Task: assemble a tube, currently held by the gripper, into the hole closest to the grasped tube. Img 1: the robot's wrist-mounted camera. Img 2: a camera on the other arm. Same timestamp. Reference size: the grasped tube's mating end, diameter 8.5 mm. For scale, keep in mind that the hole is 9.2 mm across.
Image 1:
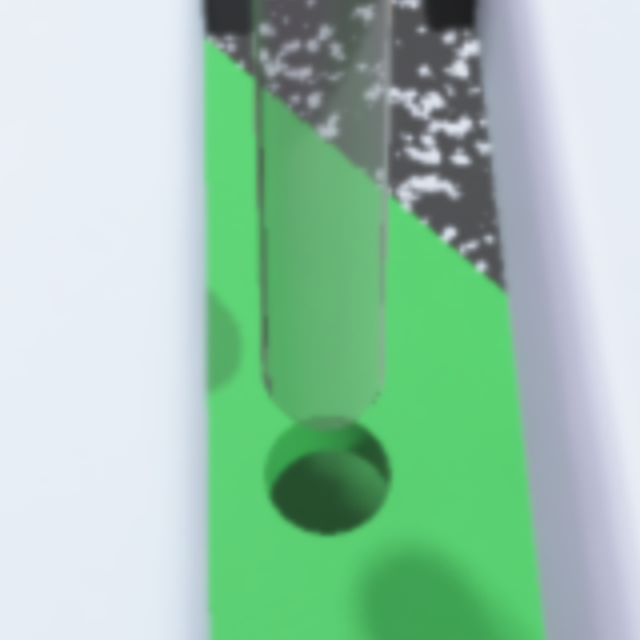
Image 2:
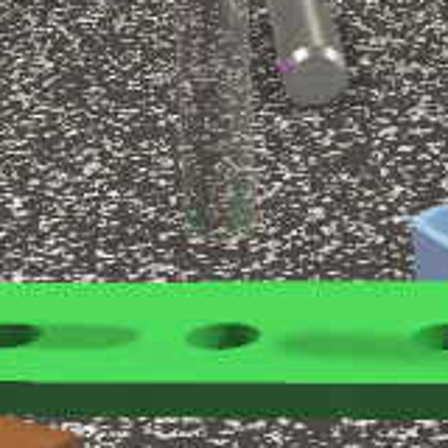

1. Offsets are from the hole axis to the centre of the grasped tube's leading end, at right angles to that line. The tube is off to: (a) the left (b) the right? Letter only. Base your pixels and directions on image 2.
b
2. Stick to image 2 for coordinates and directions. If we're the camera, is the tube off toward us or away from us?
toward us
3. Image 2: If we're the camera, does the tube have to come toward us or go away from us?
away from us
